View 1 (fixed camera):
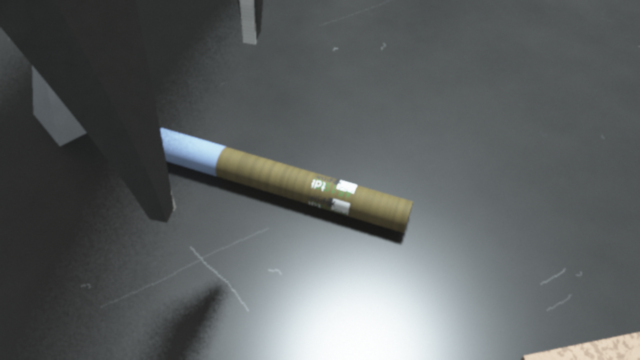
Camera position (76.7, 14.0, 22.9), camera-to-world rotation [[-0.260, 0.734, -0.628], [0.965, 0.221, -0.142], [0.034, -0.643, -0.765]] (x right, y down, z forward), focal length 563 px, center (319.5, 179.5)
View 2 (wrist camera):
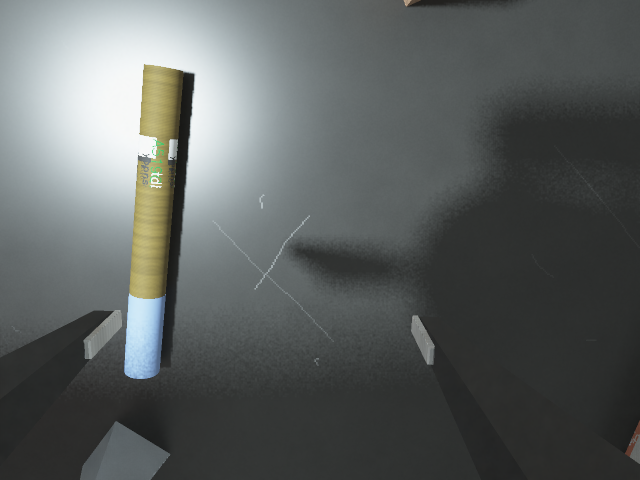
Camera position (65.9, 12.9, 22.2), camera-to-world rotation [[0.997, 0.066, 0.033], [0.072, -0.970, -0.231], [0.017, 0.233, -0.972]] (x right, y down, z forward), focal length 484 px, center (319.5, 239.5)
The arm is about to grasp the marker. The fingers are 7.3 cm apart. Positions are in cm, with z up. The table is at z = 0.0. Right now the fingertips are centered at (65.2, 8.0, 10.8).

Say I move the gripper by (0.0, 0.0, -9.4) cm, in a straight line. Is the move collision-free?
Yes.

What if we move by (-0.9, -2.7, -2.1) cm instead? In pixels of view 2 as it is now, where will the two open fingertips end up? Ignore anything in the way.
(121, 373) and (360, 377)

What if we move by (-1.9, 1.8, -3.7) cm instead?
(106, 216) and (336, 221)

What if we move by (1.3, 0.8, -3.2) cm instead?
(203, 258) and (435, 262)

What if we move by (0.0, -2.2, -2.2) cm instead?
(151, 356) and (388, 360)

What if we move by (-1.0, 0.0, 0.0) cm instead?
(79, 315) and (370, 320)

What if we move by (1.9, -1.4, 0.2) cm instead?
(195, 376) and (480, 381)

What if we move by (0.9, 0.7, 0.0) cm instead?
(158, 293) and (450, 299)
